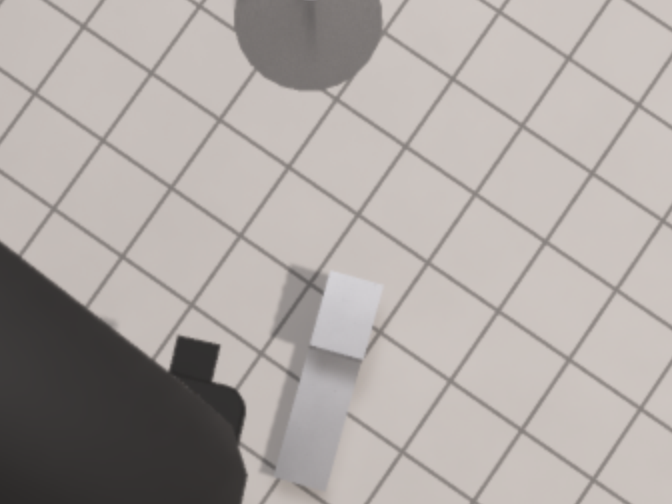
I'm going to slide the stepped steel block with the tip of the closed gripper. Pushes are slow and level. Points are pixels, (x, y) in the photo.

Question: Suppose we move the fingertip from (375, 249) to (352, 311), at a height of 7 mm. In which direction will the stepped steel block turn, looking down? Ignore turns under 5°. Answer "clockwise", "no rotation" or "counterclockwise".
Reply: no rotation
